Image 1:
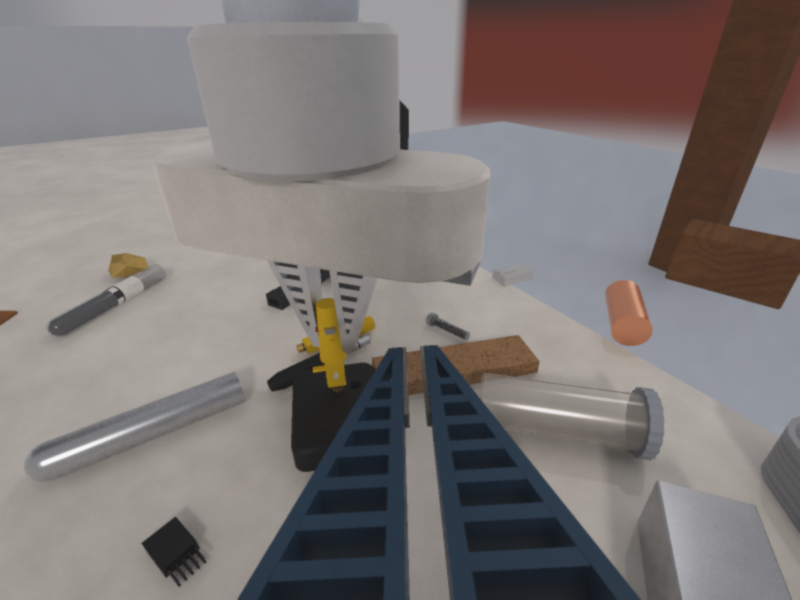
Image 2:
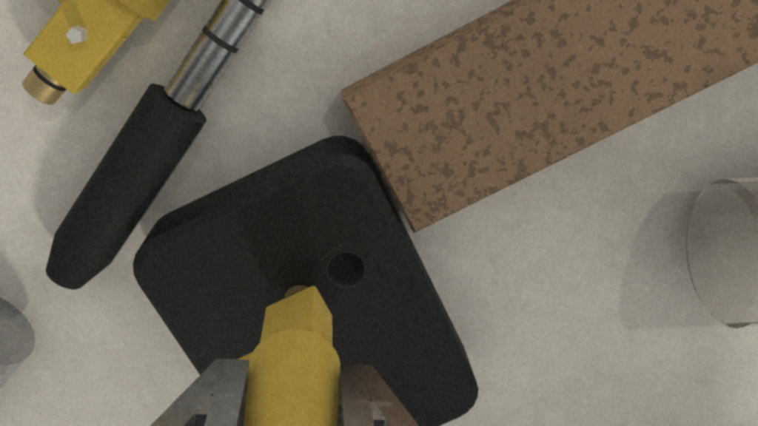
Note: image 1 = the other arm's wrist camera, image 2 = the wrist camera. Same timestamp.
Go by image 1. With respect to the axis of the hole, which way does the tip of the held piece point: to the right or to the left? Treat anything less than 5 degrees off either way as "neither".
neither

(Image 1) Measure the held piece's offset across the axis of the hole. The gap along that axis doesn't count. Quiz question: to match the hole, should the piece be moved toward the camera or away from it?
Away from it

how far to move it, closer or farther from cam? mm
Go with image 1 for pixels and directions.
farther, 1.4 mm

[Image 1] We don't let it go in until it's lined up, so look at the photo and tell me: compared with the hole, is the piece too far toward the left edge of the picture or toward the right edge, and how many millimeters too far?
Toward the left edge, 9.5 mm

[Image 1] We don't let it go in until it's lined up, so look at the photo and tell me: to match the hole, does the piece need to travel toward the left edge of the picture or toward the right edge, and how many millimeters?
Toward the right edge, 9.5 mm

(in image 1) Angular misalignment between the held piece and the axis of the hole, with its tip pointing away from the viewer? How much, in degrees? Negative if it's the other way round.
0
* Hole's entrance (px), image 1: (355,384)
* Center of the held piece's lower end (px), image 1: (337,388)
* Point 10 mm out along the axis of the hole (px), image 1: (353,370)
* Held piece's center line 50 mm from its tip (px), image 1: (327,308)
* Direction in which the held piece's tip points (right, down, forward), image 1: [0.02, 0.86, 0.52]
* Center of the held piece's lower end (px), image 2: (300,299)
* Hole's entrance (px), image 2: (346,270)
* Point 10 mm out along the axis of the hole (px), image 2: (348,297)
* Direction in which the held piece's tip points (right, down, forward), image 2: [-0.07, -0.34, 0.94]
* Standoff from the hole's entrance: 0.2 mm
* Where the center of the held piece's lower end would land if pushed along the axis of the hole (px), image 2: (300,298)
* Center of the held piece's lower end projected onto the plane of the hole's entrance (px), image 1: (337,389)
